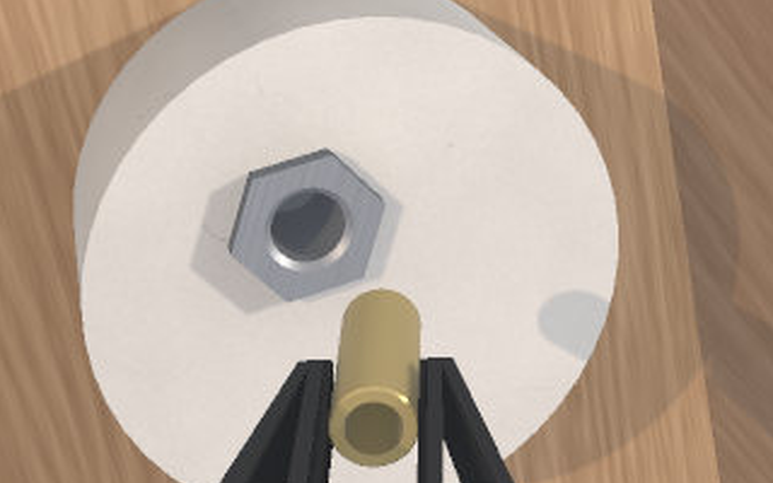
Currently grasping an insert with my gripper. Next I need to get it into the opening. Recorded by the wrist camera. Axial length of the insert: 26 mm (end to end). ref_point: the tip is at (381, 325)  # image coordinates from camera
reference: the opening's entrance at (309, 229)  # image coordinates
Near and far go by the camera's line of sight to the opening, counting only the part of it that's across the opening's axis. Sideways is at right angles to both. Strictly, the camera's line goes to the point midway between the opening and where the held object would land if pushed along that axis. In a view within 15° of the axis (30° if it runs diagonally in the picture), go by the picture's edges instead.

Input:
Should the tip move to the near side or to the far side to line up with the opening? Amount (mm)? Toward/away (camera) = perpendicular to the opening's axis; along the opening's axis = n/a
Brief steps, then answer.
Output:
Tip at (381, 325), opening at (309, 229)
Gap along the axis ≈ 33.2 mm
Pushed straight in, it lands at (332, 231)
Its miss has a component of 11.7 px to the far side
Scale that way ≈ 5.88 px/mm
Offset = 11.7 / 5.88 = 2.0 mm
=> 2.0 mm to the near side
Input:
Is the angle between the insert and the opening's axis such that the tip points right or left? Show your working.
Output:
Tip at (381, 325)
20 mm back along its center line: (375, 401)
If it were straight, that would be at (419, 397)
The difference has a component of 40.9 px left
At about 8.44 px/mm, that's 40.9 / 8.44 = 4.8 mm
Its rear end leans asin(4.8 / 20) = 14° that way, so its tip points right
=> Right
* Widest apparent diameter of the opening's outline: 77 px
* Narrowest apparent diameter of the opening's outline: 68 px
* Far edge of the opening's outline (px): (324, 260)
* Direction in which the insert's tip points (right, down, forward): [-0.05, -0.28, 0.96]
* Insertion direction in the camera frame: [-0.31, -0.27, 0.91]
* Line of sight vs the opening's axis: 25°
